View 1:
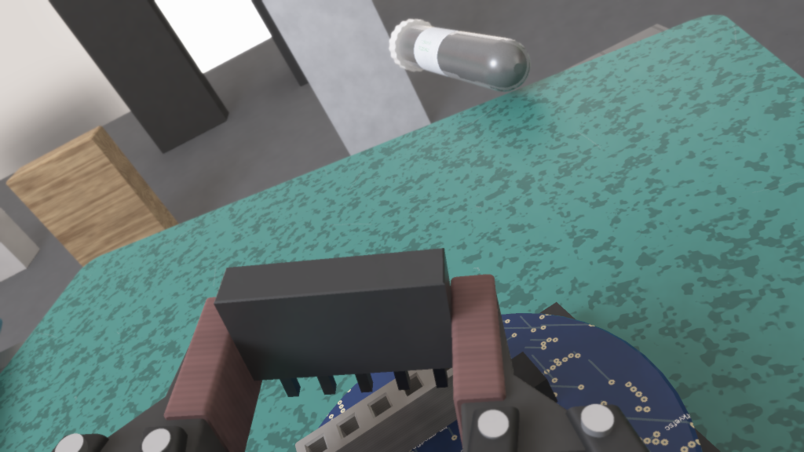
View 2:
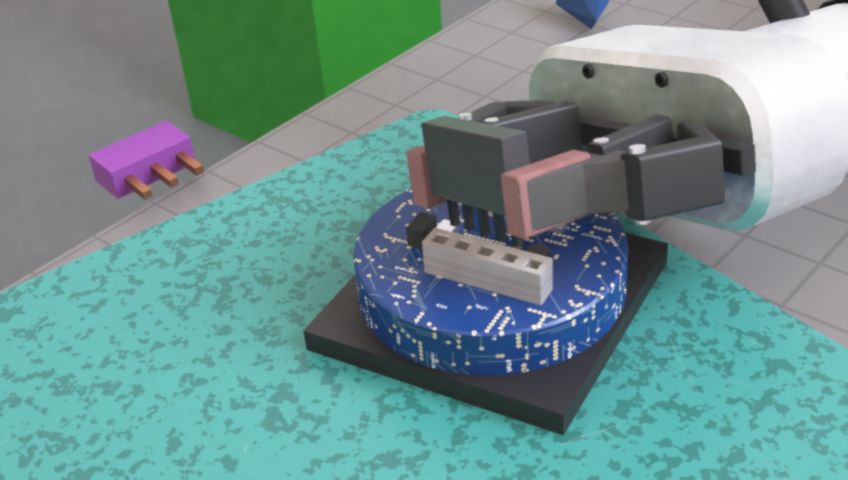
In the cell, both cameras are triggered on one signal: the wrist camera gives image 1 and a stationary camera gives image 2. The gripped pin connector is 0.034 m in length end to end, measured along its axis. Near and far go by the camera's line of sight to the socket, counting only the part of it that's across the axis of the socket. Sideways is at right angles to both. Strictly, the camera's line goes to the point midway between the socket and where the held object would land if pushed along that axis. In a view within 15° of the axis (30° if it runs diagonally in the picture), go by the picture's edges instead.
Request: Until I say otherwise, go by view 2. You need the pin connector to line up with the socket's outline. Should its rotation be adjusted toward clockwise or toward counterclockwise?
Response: It should be adjusted toward counterclockwise.
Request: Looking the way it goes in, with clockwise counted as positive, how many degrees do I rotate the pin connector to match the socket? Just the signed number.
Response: -26
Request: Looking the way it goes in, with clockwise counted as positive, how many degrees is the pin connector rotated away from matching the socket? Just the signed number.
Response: +26
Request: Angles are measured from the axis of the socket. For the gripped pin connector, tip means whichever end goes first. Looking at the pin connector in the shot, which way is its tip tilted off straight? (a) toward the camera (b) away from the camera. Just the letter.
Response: a
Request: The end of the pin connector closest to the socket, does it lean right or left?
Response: It leans right.
